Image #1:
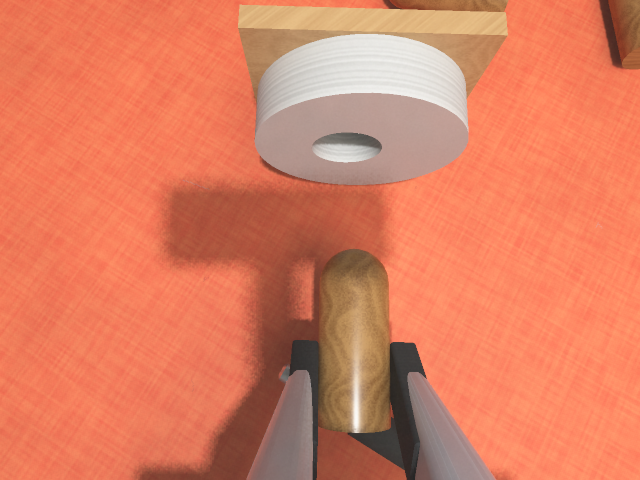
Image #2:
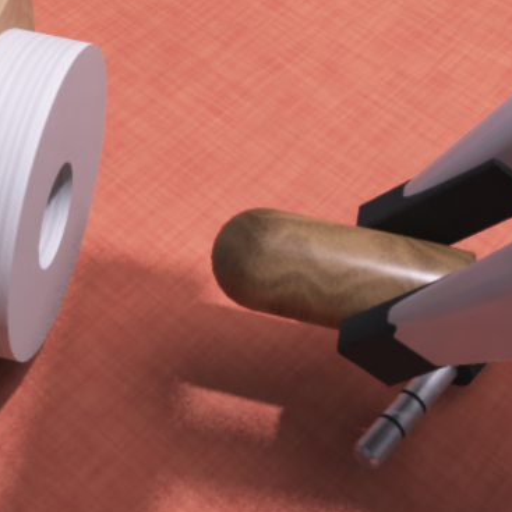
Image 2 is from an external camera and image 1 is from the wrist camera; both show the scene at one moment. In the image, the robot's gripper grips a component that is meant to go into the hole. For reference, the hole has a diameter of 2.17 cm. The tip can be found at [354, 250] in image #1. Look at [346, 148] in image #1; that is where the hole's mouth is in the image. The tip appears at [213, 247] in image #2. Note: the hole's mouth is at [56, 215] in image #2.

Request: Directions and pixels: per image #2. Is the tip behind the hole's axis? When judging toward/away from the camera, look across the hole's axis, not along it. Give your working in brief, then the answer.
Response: Image #2: tip at [213, 247], hole at [56, 215]
Image #1: tip at [354, 250], hole at [346, 148]
Let g be the gap along the axis, d the offset away from image #2's camera, and s the offset downward in image #2
s ≈ -0.5 mm
In image #2 it looks 31.5 mm out along the axis: 0.98 g + 0.21 d = 31.5
In image #1 it looks 2.5 mm across the axis (right is positive): 0.51 d - 0.86 s = 2.5
Solving: g = 31.3 mm, d = 4.1 mm
Answer: yes
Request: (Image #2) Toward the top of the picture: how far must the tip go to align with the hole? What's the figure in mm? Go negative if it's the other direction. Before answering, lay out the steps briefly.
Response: Tip at [213, 247], hole at [56, 215]
Gap along the axis ≈ 31.4 mm
Pushed straight in, it lands at [61, 214]
Its miss has a component of 2.3 px toward the top of the picture
Scale that way ≈ 5.03 px/mm
Offset = 2.3 / 5.03 = 0.5 mm
Answer: -0.5
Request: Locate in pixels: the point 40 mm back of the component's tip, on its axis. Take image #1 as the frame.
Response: [353, 389]
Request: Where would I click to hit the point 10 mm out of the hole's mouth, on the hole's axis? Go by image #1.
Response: [346, 179]
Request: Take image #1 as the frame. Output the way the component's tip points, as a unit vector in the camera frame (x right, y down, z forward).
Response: [0.02, -0.98, 0.22]
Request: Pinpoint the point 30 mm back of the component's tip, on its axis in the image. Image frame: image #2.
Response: [363, 281]
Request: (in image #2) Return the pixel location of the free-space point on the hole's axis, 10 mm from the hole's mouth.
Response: [105, 226]
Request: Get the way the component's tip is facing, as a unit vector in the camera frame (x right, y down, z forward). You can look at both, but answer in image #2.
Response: [-0.97, -0.20, 0.13]
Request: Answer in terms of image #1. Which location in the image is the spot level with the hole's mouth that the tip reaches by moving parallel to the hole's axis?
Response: [354, 152]
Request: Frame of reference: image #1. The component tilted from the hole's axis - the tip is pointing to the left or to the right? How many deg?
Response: 0°
